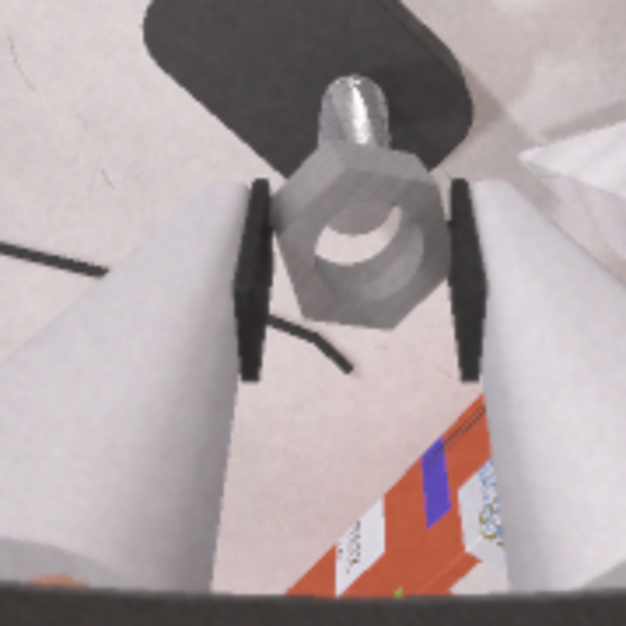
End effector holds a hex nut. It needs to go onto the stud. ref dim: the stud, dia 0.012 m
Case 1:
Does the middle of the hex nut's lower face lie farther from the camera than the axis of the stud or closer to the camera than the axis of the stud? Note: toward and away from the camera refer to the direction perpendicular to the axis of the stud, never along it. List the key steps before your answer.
Leading end at [351, 217], stud at [352, 199]
Gap along the axis ≈ 15.9 mm
Pushed straight on, it lands at [352, 170]
Its miss has a component of 28.3 px closer to the camera
Scale that way ≈ 6.65 px/mm
Offset = 28.3 / 6.65 = 4.3 mm
So: closer

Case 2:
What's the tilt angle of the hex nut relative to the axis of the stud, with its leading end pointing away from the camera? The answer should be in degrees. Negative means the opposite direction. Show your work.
Leading end at [351, 217]
10 mm back along its center line: [369, 252]
If it were straight, that would be at [350, 252]
The difference has a component of 0.0 px closer to the camera
At about 7.87 px/mm, that's 0.0 / 7.87 = 0.0 mm
Its back end leans asin(0.0 / 10) = 0° that way
So: 0

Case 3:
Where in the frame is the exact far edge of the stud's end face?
[352, 236]

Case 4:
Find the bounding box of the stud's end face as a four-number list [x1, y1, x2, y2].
[312, 161, 393, 236]

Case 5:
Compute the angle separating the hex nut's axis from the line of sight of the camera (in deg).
27

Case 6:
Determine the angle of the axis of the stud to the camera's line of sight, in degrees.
23

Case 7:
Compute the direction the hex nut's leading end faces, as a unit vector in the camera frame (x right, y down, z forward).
[-0.22, -0.42, 0.88]

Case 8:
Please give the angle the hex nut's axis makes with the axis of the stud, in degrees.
13
